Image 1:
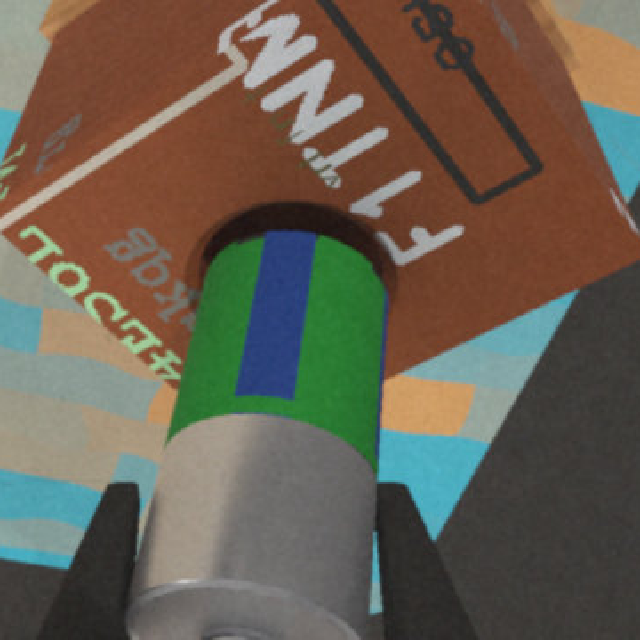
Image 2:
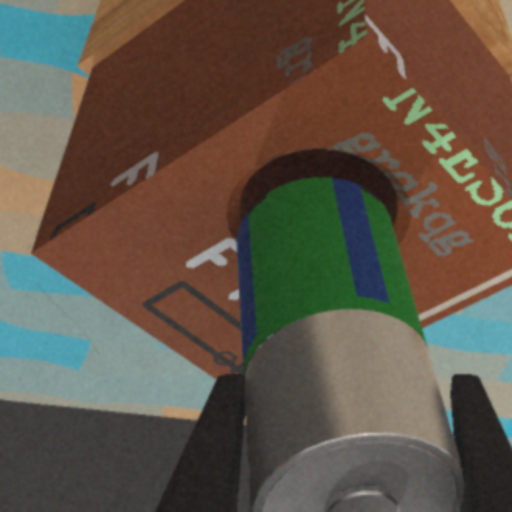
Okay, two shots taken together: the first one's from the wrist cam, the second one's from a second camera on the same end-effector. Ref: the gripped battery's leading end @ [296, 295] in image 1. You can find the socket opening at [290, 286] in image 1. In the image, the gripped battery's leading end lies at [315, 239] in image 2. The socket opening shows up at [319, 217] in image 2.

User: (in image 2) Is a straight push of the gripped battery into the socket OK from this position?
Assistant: Not yet. Swing the gripped battery's rear end 6° left and 6° away from the camera, pivoting on its tip. Move the gripped battery 0.7 mm right and 1.4 mm toward the camera. Then slide it straight in.
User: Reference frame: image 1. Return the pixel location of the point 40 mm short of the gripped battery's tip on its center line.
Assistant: [256, 556]
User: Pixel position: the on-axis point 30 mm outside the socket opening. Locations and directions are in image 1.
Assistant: [289, 448]
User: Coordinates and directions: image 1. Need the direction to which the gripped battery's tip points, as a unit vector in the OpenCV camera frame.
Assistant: [0.14, -0.68, 0.72]
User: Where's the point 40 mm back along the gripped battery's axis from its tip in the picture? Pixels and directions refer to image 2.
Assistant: [348, 438]
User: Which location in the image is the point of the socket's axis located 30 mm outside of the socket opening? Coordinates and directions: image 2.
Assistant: [320, 366]
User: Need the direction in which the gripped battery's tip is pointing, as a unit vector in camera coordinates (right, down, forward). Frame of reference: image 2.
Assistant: [-0.14, -0.55, 0.83]
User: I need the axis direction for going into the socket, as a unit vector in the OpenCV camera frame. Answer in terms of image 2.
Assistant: [-0.03, -0.64, 0.77]
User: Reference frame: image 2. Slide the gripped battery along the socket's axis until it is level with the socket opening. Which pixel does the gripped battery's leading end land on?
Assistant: [315, 223]
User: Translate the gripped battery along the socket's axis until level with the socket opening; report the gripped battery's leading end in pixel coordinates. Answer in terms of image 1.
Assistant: [296, 278]
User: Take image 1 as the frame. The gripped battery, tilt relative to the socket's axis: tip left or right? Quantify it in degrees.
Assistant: right, 6°
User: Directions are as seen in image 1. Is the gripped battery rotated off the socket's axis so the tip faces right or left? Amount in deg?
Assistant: right, 6°
